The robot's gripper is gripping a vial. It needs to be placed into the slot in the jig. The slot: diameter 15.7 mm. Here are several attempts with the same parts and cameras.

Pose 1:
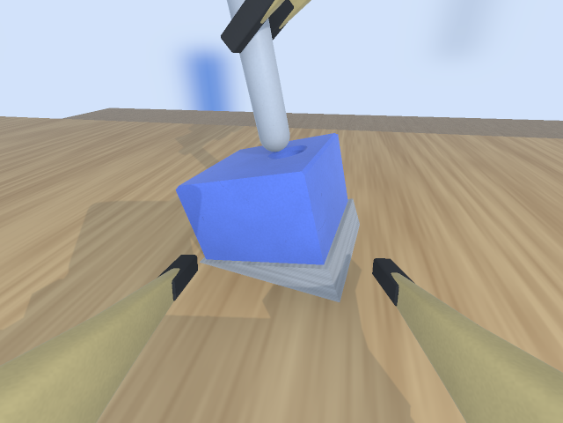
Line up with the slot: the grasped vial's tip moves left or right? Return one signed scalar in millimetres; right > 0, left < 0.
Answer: 4.3
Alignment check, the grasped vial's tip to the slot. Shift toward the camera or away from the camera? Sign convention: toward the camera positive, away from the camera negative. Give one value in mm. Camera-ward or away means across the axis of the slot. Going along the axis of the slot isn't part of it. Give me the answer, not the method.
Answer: 6.0
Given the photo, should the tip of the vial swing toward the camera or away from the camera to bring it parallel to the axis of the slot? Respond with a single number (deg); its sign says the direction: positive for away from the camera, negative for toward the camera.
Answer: -1
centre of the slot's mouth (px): (287, 152)
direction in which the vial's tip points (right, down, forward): [0.21, 0.88, 0.43]

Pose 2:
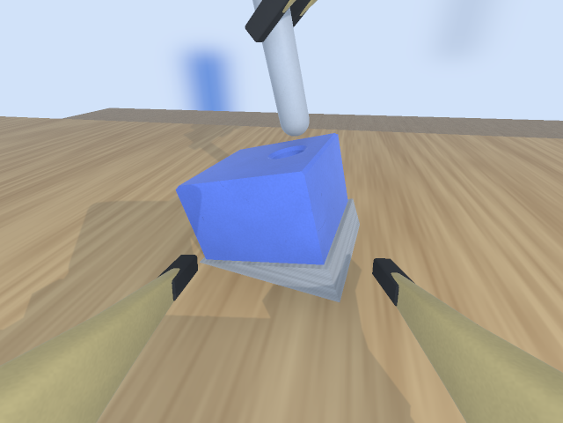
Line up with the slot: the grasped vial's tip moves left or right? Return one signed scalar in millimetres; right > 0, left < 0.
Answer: -6.5
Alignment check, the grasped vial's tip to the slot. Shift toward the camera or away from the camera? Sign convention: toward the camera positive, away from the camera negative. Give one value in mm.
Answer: 15.9
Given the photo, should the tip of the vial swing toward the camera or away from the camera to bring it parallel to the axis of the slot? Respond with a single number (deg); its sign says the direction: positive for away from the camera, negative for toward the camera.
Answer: -3
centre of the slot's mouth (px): (287, 152)
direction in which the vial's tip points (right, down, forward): [0.23, 0.86, 0.46]

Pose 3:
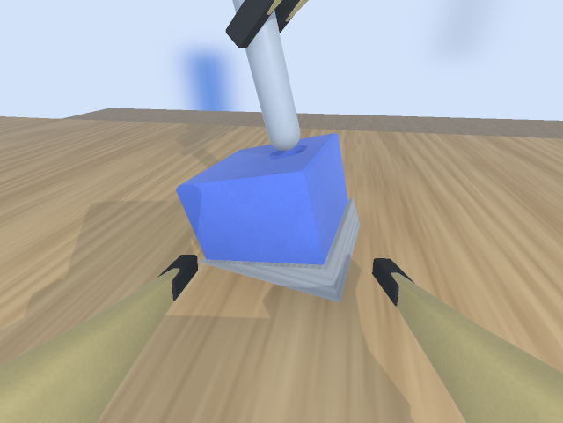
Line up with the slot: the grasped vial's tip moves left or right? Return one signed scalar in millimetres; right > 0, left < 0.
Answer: -0.5
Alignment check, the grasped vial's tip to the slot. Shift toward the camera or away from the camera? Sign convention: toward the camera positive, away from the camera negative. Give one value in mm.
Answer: 0.2
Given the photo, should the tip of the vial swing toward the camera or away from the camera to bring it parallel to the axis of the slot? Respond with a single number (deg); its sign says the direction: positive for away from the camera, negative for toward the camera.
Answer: 0
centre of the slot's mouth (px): (287, 152)
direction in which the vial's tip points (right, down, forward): [0.25, 0.88, 0.41]

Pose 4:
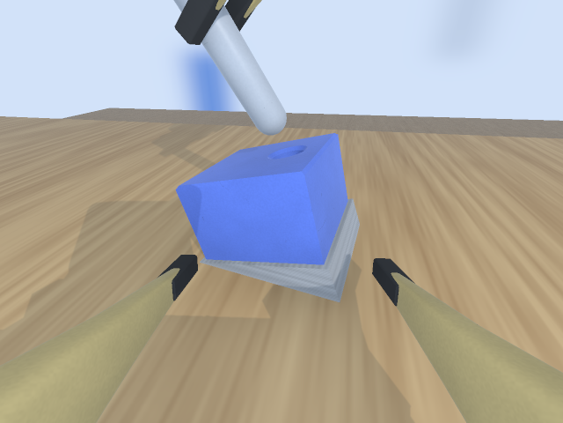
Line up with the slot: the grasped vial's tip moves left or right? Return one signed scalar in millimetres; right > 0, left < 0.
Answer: 1.7
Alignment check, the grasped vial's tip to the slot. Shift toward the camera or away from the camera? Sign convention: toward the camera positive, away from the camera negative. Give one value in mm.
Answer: 1.4
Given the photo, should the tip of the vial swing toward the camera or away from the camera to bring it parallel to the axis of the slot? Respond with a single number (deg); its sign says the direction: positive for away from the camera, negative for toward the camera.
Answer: -5
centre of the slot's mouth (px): (287, 152)
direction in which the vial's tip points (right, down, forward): [0.53, 0.72, 0.44]

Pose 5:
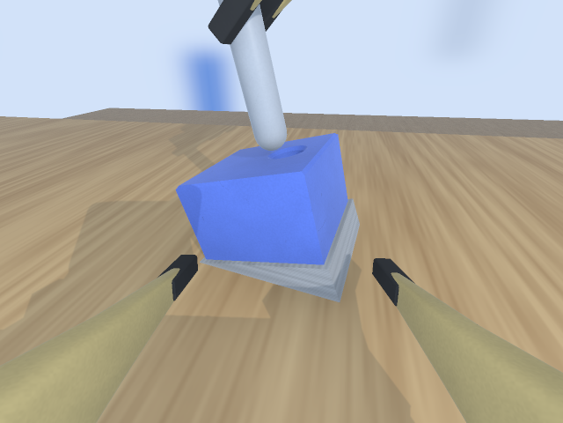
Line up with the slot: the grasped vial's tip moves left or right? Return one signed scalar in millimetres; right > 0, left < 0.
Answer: 5.5
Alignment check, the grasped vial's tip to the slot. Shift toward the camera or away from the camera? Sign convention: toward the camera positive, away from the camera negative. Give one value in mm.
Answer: -2.0
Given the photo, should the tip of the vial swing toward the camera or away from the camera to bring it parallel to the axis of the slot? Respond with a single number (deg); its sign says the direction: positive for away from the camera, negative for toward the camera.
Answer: 0
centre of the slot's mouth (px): (287, 152)
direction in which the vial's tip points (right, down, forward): [0.23, 0.88, 0.42]

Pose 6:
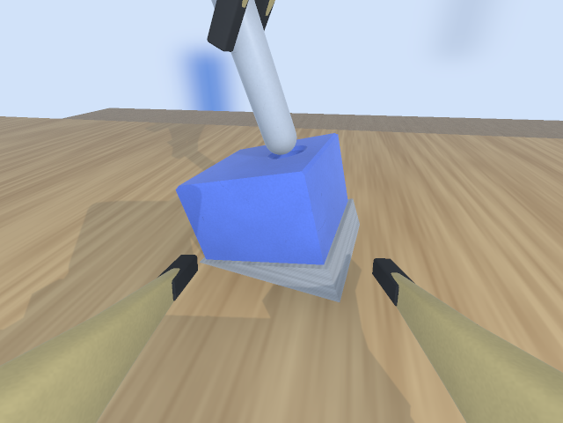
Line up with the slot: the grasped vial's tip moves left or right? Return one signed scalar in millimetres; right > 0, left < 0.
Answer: 0.9
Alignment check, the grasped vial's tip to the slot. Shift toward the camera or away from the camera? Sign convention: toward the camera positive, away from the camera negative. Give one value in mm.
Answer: -2.7
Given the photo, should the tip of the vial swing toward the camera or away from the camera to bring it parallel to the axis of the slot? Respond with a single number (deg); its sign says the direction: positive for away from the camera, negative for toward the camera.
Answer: -2
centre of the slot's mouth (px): (287, 152)
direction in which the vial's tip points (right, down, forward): [0.33, 0.84, 0.43]

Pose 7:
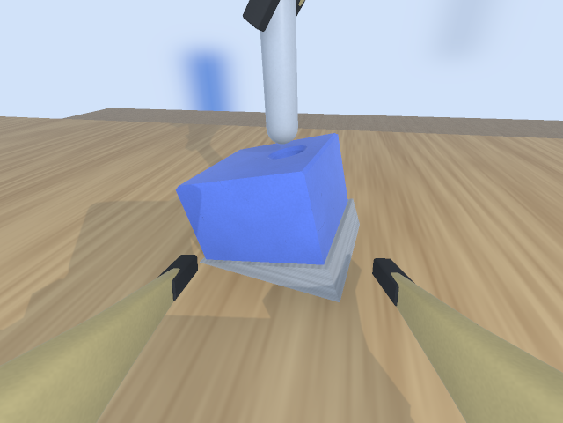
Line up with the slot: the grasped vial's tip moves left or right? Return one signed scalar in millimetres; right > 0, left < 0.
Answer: 1.1
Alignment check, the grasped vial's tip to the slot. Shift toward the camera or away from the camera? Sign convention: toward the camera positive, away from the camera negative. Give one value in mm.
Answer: 3.0
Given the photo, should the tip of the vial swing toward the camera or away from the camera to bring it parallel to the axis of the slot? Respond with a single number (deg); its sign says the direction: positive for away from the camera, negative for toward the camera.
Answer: 1
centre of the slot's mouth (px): (287, 152)
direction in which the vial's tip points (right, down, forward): [0.05, 0.91, 0.40]

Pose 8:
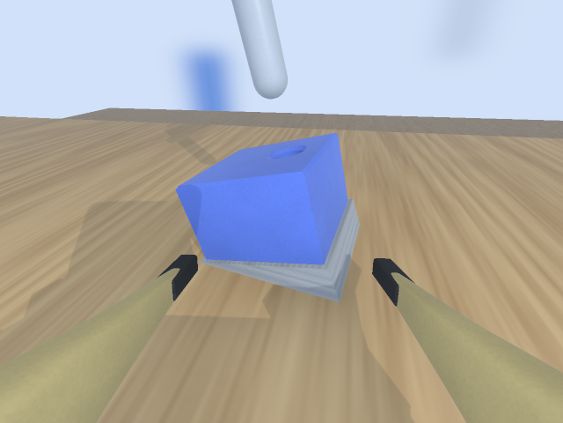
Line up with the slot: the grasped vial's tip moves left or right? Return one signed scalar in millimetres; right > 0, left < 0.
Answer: 0.0
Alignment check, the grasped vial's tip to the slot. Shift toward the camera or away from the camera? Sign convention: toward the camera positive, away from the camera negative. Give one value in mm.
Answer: 0.0
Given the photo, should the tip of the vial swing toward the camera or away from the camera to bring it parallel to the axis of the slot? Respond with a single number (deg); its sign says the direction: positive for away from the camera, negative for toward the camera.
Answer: 0
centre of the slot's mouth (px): (287, 152)
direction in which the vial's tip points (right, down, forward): [0.24, 0.88, 0.41]
